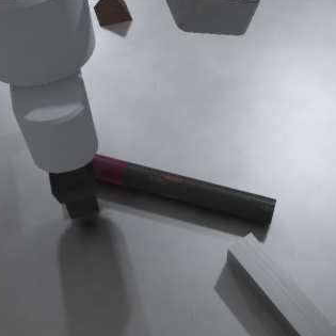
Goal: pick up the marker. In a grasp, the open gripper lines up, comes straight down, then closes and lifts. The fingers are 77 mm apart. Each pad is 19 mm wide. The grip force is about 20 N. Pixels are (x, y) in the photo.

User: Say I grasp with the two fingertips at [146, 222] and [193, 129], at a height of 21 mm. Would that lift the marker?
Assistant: No
